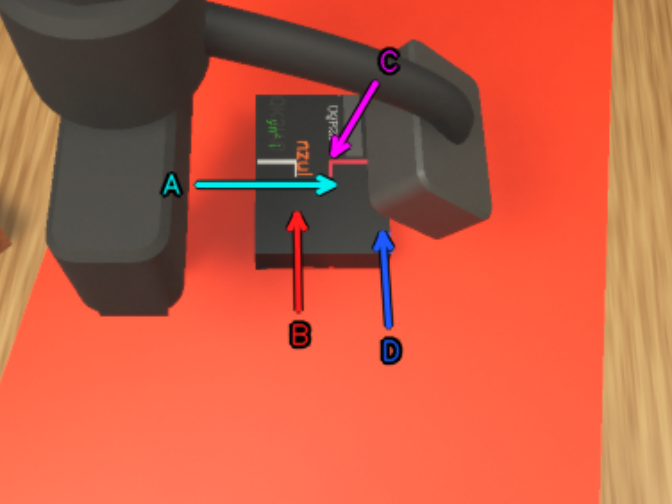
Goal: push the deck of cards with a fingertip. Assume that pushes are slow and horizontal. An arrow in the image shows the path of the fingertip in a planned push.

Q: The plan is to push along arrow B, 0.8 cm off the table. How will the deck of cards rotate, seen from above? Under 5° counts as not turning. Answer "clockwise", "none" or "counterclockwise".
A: clockwise
